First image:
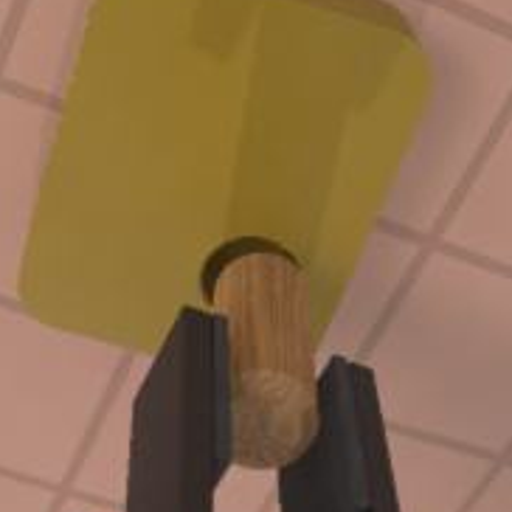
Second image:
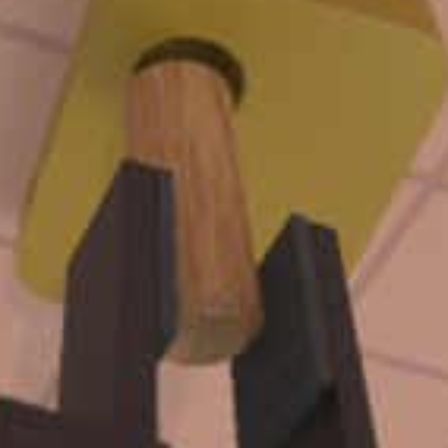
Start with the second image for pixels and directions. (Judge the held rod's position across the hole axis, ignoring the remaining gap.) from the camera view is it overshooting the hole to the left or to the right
to the left

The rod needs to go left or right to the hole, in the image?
Right

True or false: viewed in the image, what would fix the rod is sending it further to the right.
True

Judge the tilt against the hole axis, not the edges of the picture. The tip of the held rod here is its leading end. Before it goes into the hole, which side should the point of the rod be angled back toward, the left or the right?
It should be angled back toward the right.

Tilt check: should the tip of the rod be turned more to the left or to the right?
right

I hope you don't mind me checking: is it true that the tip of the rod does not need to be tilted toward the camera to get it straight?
Yes

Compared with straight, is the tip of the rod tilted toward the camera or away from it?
The tip is tilted 10° toward the camera.
